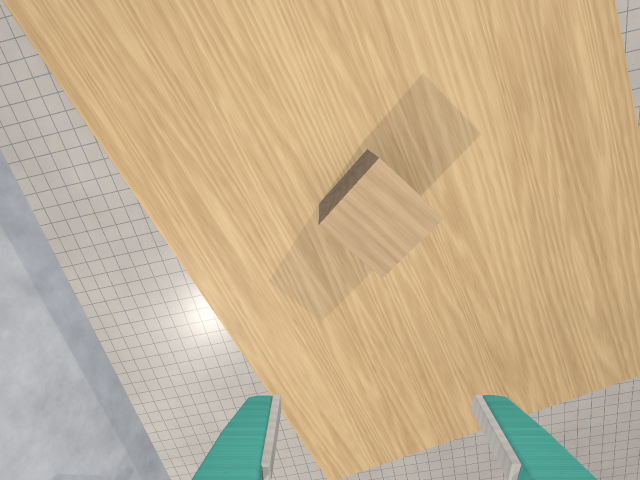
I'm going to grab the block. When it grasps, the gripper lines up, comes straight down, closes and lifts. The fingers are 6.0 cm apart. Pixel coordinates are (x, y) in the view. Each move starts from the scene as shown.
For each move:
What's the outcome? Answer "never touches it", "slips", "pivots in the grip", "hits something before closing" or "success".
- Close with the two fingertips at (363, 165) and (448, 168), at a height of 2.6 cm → hits something before closing
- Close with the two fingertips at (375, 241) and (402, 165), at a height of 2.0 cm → hits something before closing
